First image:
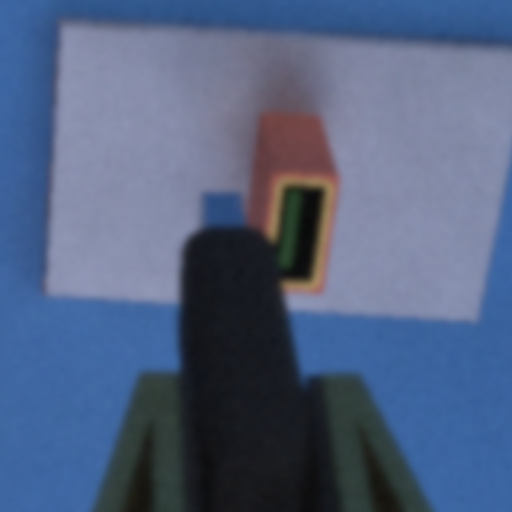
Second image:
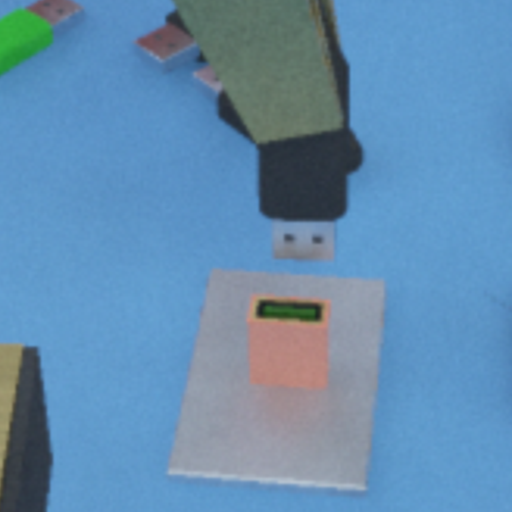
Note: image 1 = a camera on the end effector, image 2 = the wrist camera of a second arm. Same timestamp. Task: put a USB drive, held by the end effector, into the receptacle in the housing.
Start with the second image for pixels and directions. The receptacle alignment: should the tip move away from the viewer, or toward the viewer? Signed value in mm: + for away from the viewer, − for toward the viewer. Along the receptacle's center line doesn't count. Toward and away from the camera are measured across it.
-9.3

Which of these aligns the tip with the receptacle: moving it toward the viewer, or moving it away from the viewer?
toward

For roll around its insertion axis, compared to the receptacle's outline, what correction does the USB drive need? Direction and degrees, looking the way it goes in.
Clockwise 3°

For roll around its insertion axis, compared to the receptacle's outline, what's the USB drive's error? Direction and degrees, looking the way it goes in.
Counterclockwise 3°

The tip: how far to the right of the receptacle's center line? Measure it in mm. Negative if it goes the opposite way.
+3.0

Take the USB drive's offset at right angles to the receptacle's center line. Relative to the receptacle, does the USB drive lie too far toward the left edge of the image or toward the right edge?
It lies too far toward the right edge.
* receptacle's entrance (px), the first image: (298, 234)
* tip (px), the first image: (218, 240)
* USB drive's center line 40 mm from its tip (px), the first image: (247, 456)
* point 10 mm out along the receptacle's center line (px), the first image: (308, 277)
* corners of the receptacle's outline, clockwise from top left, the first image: (282, 183), (327, 185), (313, 283), (269, 281)
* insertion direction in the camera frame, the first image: [0.03, -0.46, 0.89]
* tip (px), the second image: (304, 253)
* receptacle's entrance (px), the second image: (288, 310)
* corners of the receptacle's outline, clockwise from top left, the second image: (257, 299), (323, 303), (320, 322), (254, 317)
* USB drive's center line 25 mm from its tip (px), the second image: (303, 151)
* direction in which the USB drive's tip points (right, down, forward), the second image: [0.04, 0.76, 0.65]
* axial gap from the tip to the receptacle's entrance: 6.3 mm
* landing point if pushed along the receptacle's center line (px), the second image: (304, 277)
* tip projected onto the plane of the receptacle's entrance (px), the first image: (215, 214)

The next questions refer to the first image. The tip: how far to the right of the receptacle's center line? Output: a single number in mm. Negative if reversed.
-8.7
